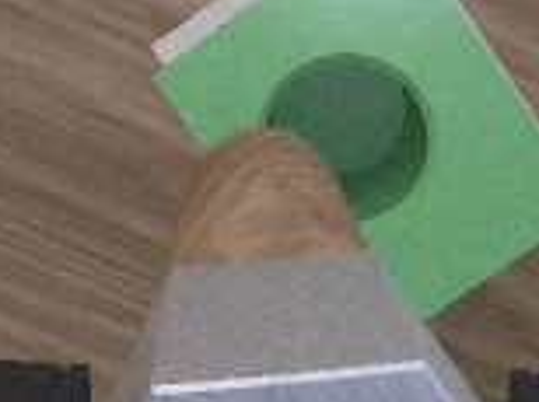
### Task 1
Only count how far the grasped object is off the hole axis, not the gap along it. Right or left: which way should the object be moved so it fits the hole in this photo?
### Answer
right

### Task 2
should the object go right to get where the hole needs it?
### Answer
yes

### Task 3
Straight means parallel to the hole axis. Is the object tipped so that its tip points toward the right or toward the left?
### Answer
Its tip points toward the left.

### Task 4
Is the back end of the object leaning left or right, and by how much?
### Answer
Right, 4°

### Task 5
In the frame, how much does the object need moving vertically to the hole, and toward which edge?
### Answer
9.6 mm, toward the top edge
